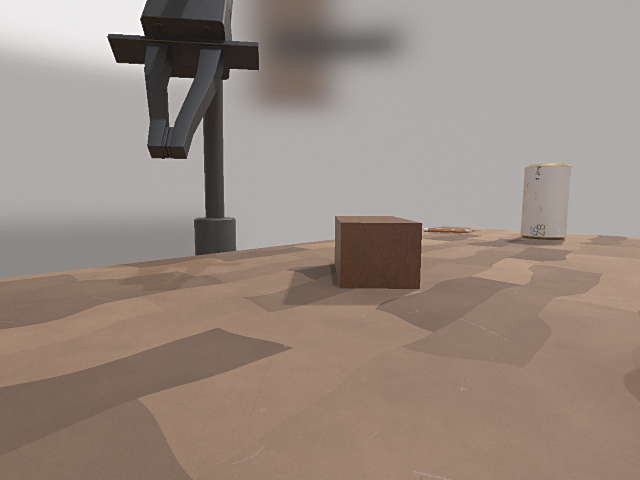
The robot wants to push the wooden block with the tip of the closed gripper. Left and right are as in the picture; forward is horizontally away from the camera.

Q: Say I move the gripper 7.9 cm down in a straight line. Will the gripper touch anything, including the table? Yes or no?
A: No
